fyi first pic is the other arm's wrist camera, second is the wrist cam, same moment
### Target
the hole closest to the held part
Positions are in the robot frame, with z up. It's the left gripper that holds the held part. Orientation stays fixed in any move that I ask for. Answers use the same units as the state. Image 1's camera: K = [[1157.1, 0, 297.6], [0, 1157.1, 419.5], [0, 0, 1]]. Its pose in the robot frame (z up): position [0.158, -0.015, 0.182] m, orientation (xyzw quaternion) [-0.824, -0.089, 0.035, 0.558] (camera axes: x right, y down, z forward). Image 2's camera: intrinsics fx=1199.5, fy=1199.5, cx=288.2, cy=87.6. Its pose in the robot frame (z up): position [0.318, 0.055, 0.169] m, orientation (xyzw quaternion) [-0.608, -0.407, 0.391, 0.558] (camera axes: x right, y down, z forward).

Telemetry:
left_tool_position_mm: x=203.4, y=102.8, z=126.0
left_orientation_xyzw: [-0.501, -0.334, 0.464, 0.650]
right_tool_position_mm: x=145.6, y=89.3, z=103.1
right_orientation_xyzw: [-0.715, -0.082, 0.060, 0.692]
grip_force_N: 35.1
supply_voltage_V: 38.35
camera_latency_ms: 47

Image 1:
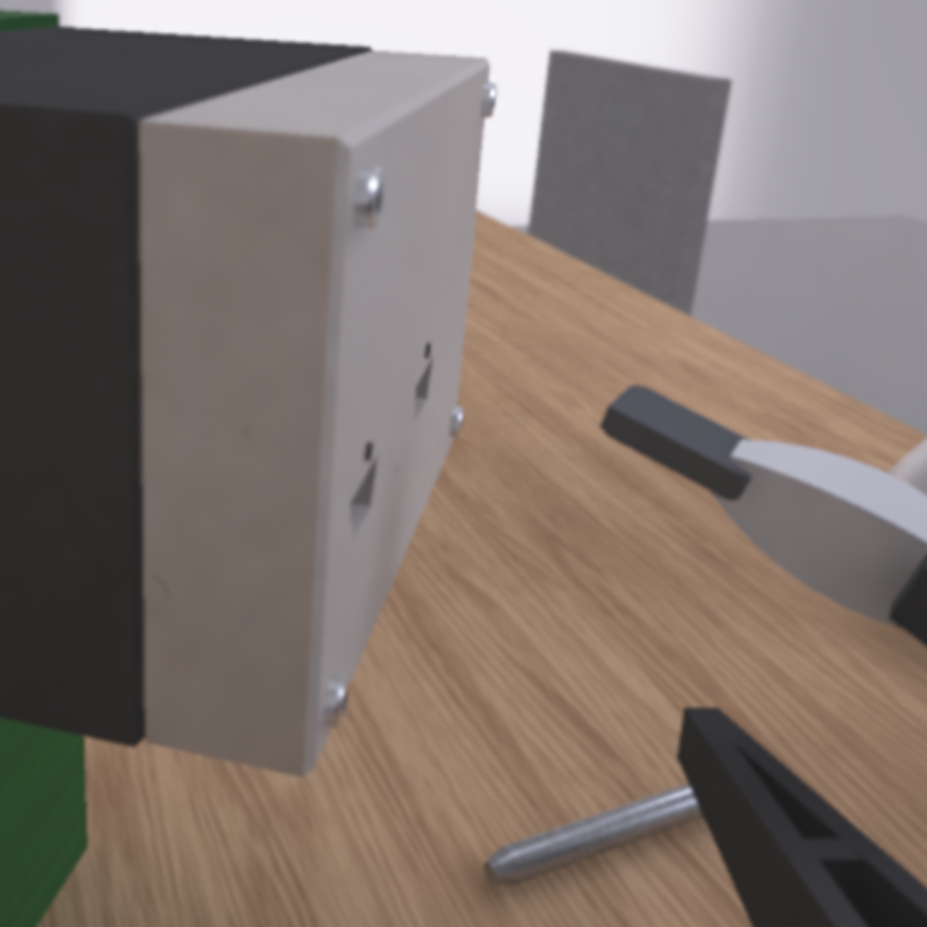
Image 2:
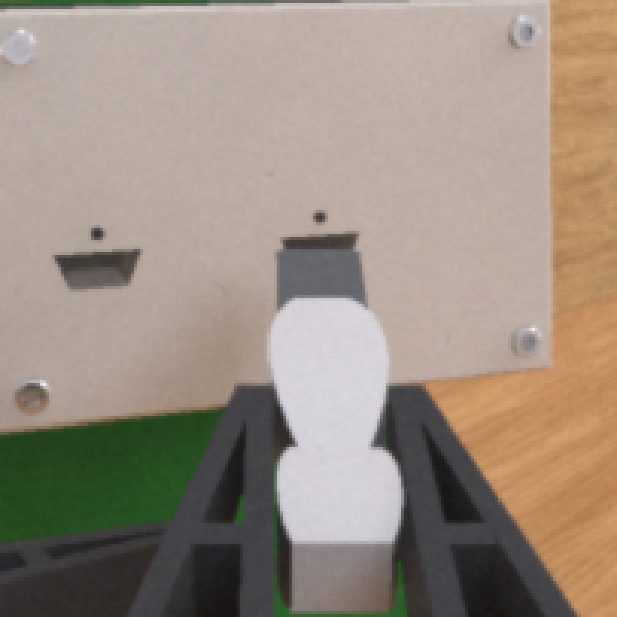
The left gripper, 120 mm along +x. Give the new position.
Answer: x=323.4, y=102.8, z=126.0
